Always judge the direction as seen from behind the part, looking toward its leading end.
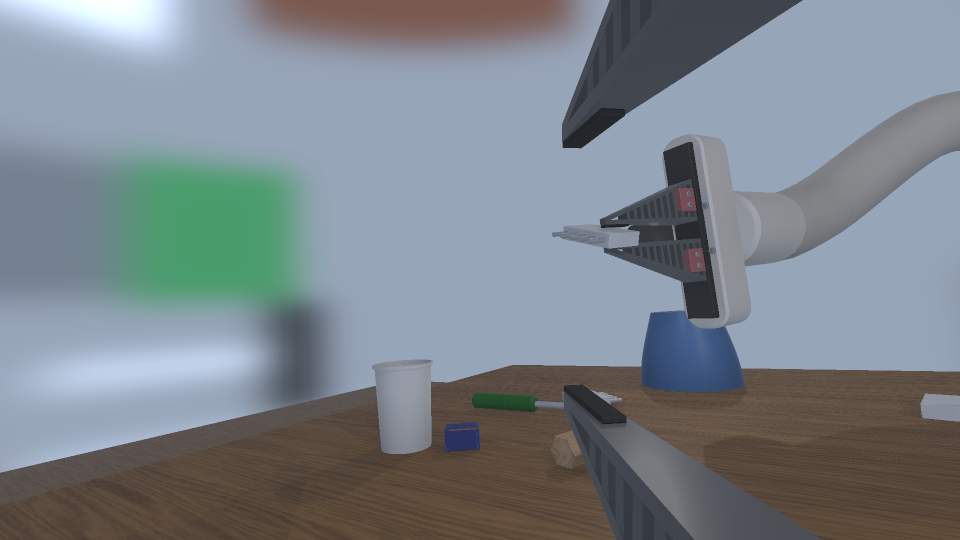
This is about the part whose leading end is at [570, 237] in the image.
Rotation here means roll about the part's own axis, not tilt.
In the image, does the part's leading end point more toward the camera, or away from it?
toward
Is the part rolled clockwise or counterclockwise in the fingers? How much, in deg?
counterclockwise, 18.0°
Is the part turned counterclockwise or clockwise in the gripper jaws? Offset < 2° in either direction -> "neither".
counterclockwise
